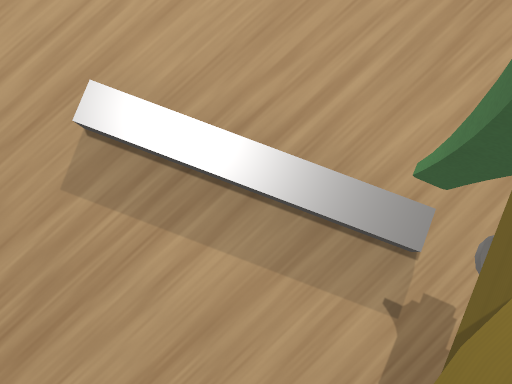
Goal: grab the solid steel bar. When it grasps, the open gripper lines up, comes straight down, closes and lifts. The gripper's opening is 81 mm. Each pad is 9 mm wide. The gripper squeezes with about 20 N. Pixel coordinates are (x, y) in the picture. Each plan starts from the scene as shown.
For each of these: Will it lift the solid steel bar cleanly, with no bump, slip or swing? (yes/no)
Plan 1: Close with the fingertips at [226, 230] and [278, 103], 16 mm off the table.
yes
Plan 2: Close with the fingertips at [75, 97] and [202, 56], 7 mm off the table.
no
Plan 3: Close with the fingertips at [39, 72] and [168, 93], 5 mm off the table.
no
